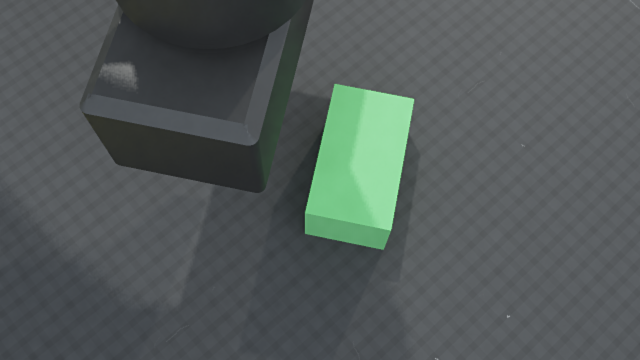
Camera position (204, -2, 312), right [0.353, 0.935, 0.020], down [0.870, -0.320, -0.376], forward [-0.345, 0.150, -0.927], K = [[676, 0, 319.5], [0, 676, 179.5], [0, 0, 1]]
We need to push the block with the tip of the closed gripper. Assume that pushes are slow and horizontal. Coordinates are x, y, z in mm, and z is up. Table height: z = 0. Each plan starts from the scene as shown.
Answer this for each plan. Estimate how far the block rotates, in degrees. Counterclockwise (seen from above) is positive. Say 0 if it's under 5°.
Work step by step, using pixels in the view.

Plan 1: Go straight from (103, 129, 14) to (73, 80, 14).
Center of mass: (359, 166)
Path: (484, 145) to (369, 123)
Looking along the push, its line passes 25 mm right of the center of mass.
Pushing on the right turns it counterclockwise.
Answer: 39

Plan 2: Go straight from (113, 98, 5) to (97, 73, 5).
Center of mass: (359, 166)
Path: (432, 189) to (373, 177)
The line of the push goes through the center of mass.
That leaves almost no lever to turn it.
Answer: 0

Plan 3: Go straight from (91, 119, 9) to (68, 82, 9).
Center of mass: (359, 166)
Path: (454, 134) to (367, 118)
Looking along the push, its line passes 30 mm right of the center of mass.
Pushing on the right turns it counterclockwise.
Answer: 42

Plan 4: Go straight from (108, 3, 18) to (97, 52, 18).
Center of mass: (359, 166)
Path: (241, 236) to (334, 179)
The line of the push goes through the center of mass.
The fingertip meets that side 45° from head-on, so it slides along it, and the force ends up right of the center of mass.
That turns it counterclockwise.
Answer: 15
